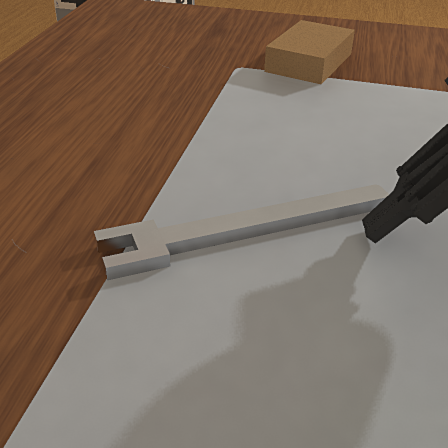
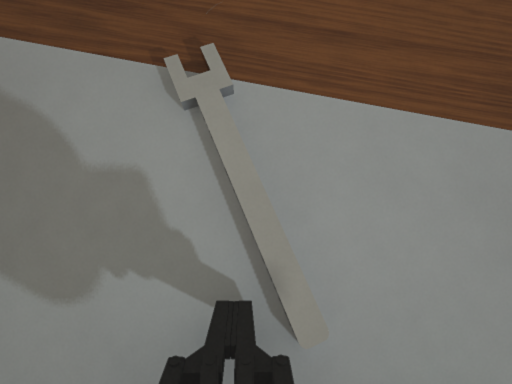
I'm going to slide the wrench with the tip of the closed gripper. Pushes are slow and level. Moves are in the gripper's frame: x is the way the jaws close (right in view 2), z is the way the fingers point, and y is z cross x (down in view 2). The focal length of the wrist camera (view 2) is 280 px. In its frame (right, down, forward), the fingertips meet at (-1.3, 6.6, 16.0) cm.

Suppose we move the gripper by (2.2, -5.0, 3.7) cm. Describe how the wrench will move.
It slides, and turns counterclockwise by about 15° (seen from above).

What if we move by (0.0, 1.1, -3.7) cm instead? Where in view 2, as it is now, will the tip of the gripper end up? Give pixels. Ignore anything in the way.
(229, 382)

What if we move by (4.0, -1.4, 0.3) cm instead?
(304, 281)
